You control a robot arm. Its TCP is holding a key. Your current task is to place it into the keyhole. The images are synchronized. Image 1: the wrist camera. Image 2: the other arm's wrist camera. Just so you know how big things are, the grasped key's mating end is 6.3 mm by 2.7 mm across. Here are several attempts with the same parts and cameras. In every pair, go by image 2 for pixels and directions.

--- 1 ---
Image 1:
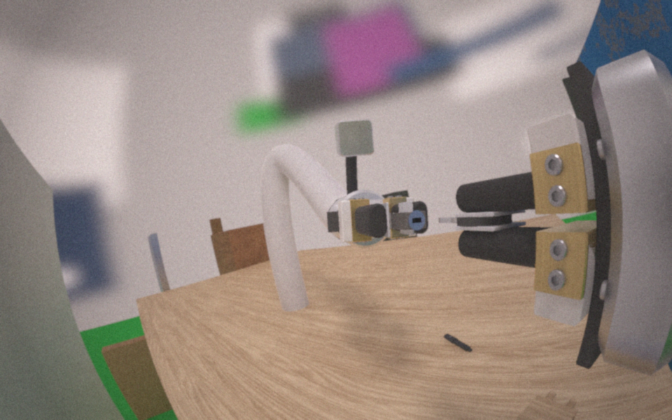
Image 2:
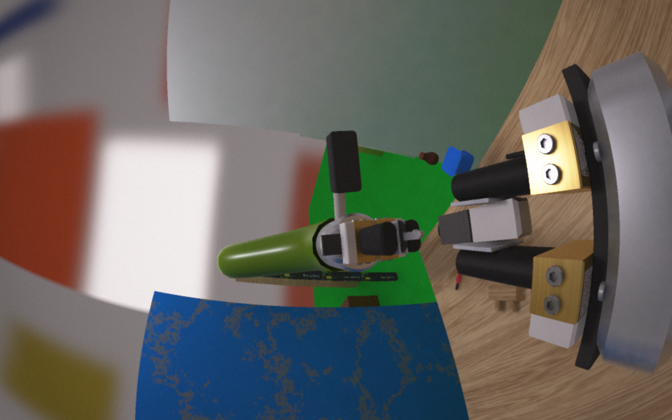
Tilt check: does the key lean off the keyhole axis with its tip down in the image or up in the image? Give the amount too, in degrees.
0.0 degrees
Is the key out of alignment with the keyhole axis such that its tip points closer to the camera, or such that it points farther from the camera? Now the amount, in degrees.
0.0 degrees
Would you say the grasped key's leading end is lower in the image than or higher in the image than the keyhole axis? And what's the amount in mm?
0.0 mm

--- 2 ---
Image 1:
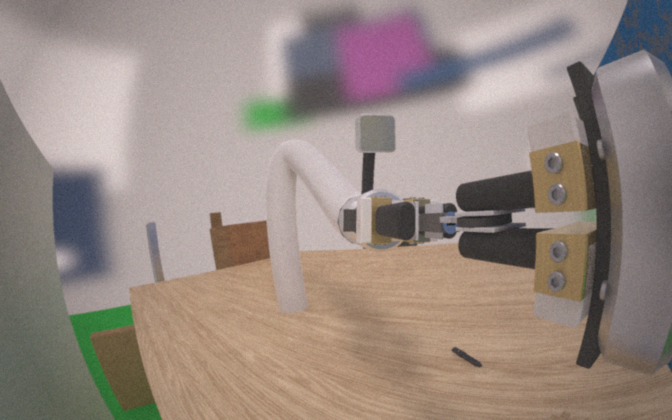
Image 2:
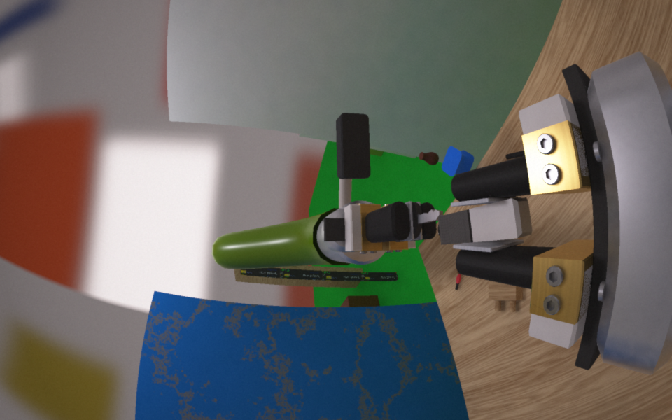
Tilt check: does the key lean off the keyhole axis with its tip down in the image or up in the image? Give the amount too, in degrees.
Up, 0.1 degrees
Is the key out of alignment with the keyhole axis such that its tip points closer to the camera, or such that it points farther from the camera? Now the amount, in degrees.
Closer, 0.3 degrees
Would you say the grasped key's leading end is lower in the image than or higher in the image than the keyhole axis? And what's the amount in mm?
Higher, 9.0 mm

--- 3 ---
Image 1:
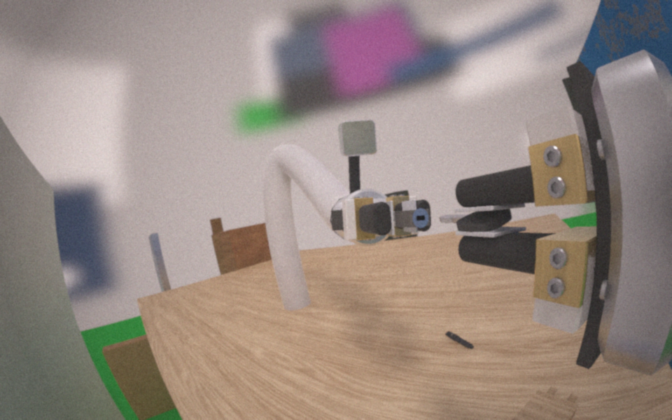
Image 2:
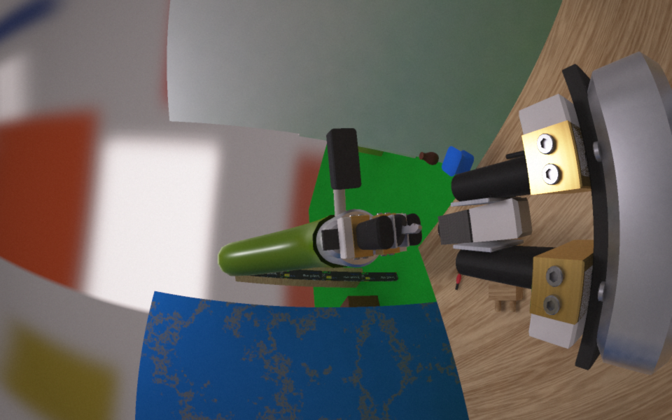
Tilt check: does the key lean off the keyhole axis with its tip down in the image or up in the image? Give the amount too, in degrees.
Down, 1.8 degrees
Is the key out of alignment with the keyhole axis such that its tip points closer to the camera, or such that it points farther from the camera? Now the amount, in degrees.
Closer, 1.1 degrees
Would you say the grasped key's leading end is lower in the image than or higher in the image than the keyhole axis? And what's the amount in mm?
Higher, 3.7 mm
